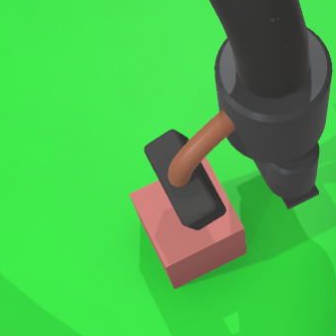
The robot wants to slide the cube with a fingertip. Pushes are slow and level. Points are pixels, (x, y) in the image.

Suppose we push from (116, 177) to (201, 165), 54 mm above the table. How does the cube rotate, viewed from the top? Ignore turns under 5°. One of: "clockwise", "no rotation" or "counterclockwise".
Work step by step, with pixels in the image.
In the image, it goes mostly right.
The center of mass is at (189, 224). Projected to the push's height, it's at (186, 213).
The push's line passes above the center of mass.
Pushing right, above the center of mass, turns it clockwise.
Answer: clockwise
